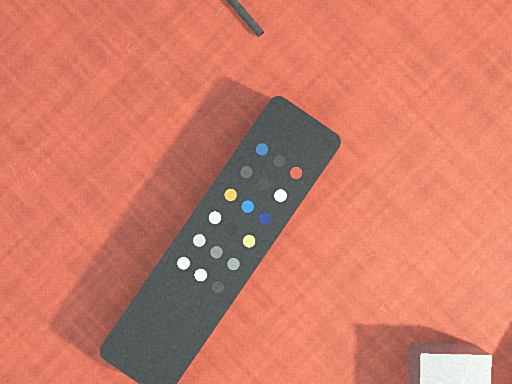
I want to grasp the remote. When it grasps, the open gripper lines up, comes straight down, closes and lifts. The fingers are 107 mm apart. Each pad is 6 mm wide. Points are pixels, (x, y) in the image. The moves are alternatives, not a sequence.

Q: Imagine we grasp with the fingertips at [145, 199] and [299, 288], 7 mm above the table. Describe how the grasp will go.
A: It's held firmly, and lifts cleanly.

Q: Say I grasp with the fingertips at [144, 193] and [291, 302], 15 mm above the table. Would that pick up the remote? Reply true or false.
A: true

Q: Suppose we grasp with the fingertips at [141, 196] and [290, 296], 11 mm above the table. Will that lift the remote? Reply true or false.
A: true

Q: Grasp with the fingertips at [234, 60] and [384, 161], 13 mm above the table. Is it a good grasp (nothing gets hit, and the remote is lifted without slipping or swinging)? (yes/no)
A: no
